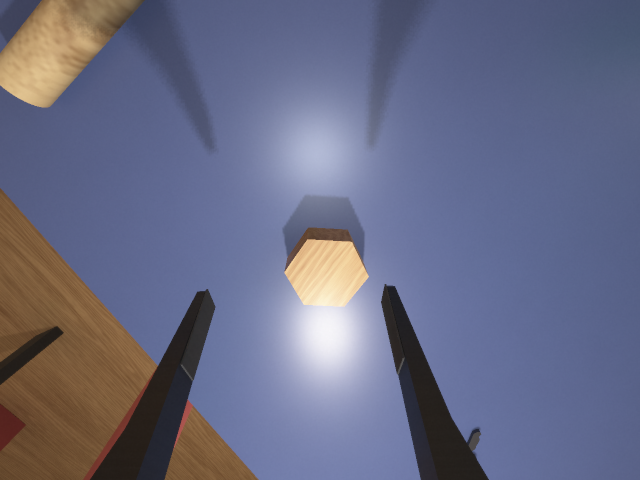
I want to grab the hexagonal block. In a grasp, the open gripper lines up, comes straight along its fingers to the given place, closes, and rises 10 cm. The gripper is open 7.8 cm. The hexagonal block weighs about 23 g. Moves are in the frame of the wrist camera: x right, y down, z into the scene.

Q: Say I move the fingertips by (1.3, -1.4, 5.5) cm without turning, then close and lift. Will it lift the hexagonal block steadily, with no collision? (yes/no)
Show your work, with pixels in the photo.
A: Open fingertips: (264, 259) and (384, 255)
Their height above the table: 0.8 cm
Way in: clear.
The fingers overlap it by 1.7 cm from their tips.
Width at the pads: 5.1 cm
Once gripped, the pads press on it head-on.
Weight: about 23 g
Center of mass: (326, 266)
The pads can hold that.
Answer: yes
